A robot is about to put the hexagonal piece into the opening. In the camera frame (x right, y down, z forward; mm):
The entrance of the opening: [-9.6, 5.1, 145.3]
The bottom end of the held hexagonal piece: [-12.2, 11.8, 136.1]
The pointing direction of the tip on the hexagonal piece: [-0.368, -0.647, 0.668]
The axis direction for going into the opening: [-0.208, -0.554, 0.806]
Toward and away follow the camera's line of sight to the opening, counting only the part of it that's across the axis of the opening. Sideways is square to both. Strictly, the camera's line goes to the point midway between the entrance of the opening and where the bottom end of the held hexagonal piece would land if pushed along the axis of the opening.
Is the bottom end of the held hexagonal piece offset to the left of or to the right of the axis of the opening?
Left
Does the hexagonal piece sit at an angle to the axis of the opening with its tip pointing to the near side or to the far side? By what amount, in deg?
10° to the near side
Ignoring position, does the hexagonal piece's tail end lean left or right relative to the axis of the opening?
Right
